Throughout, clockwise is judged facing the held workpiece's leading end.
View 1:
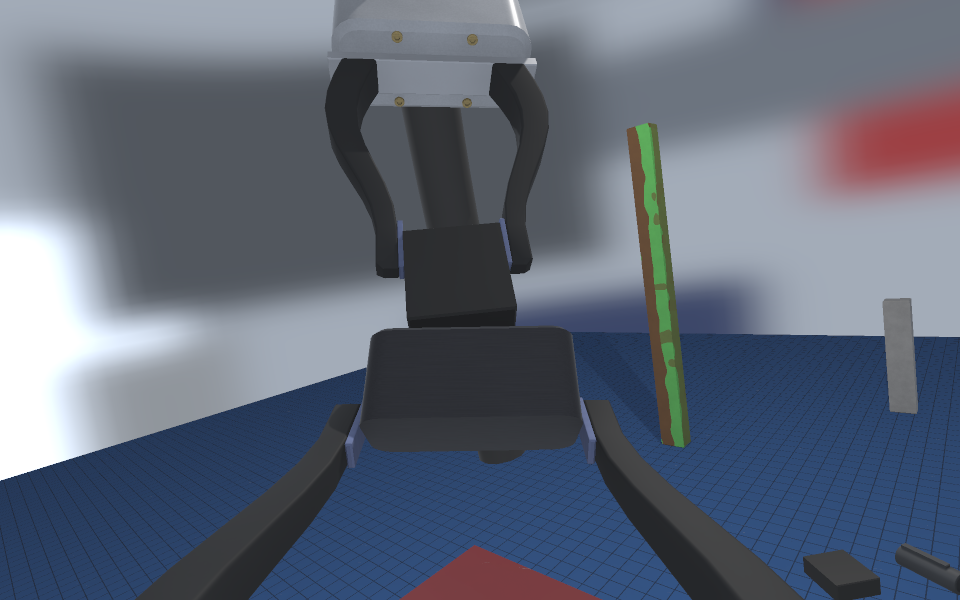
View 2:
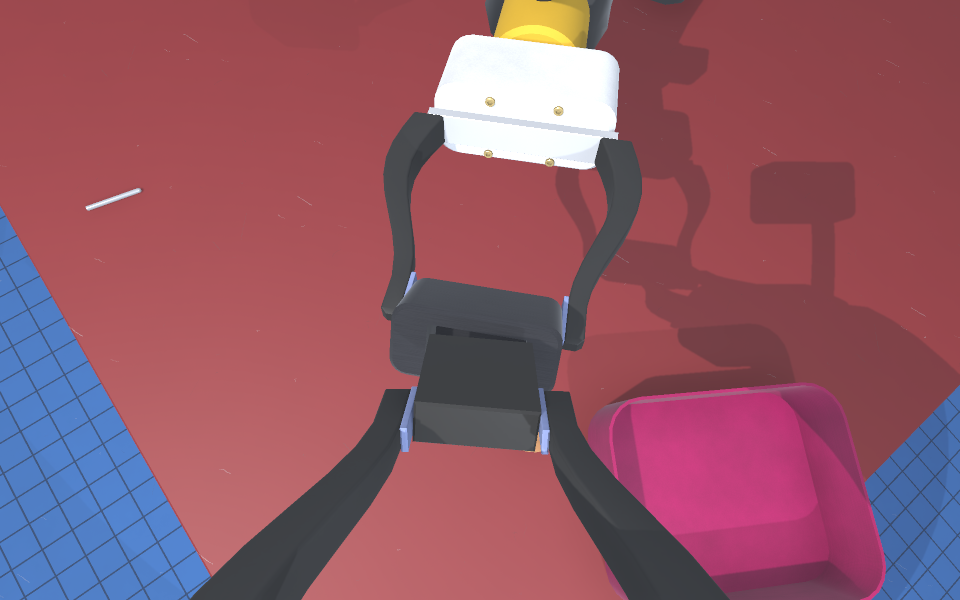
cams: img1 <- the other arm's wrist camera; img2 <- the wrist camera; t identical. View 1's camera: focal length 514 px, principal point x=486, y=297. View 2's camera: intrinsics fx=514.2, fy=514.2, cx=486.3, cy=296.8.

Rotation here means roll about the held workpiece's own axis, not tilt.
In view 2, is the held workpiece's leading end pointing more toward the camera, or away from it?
away
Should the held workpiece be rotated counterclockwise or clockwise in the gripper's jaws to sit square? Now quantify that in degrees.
5 deg clockwise
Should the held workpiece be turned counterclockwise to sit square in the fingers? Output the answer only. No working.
no
